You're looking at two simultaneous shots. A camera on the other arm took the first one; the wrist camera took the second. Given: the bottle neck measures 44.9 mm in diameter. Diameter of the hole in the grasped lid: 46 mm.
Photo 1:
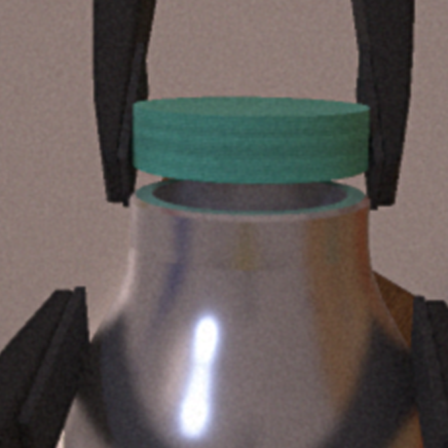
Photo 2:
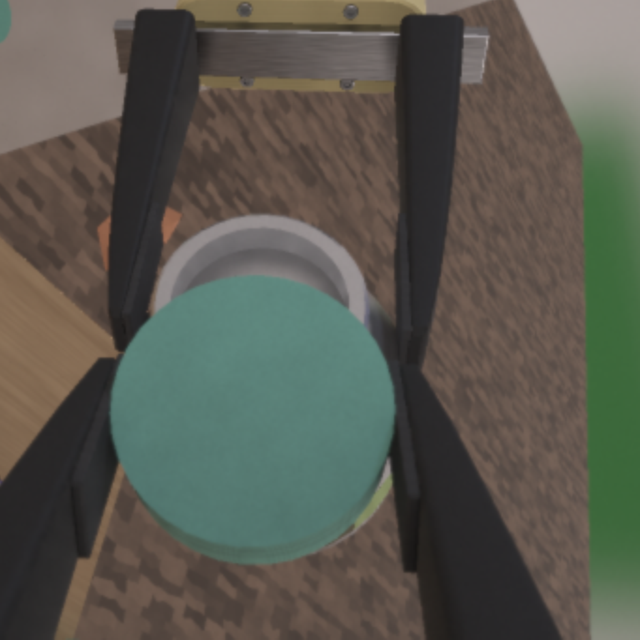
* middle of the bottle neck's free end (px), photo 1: (249, 192)
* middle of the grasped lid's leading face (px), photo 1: (250, 165)
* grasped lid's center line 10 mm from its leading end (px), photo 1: (250, 119)
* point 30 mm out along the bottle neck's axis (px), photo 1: (251, 32)
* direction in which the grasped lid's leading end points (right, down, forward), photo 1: [-0.01, 1.00, 0.09]
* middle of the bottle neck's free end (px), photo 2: (258, 303)
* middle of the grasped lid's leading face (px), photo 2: (254, 425)
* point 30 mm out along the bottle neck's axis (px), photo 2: (251, 226)
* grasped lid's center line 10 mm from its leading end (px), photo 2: (251, 405)
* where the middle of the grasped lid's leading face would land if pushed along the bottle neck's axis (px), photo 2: (254, 427)
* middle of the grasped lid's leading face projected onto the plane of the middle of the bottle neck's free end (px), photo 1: (250, 170)

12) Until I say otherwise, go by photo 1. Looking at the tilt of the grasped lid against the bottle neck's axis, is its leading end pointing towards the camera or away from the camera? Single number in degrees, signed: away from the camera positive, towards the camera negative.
0

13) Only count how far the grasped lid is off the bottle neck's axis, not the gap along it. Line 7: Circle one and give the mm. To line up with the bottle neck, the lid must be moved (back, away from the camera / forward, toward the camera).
Forward, toward the camera, 26.3 mm

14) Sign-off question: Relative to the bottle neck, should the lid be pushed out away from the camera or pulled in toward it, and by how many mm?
In toward the camera, 26.3 mm

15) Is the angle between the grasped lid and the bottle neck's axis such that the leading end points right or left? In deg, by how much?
0°
